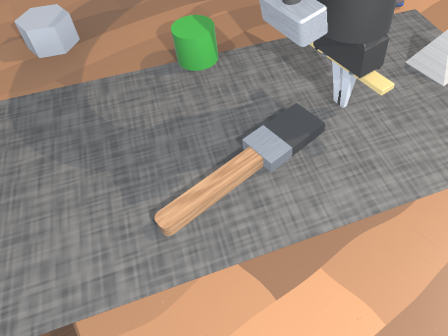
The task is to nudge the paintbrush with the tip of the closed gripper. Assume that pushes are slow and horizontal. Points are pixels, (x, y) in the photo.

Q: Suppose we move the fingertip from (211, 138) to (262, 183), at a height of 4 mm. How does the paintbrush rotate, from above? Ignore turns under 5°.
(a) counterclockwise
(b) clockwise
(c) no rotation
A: a
